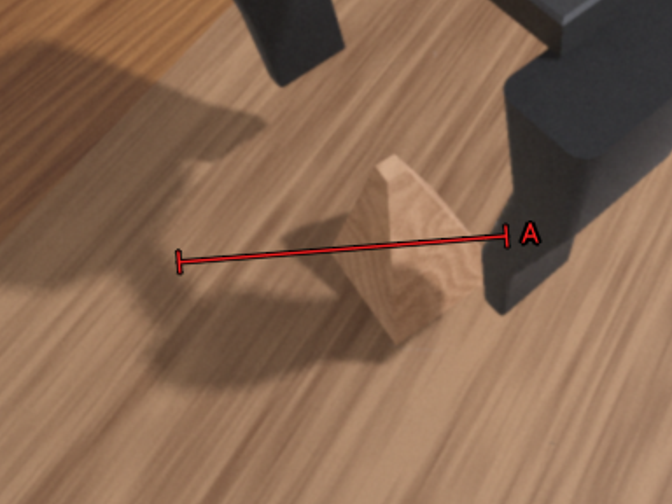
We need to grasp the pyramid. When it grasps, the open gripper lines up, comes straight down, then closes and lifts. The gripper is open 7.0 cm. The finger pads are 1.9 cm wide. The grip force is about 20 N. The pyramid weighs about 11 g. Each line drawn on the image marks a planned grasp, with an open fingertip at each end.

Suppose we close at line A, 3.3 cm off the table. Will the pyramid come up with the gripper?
No.
